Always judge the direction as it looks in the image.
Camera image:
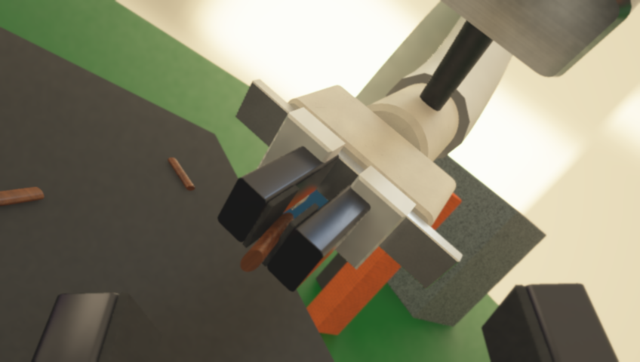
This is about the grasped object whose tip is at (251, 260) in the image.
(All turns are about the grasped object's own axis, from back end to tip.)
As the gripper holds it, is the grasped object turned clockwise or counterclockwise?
clockwise
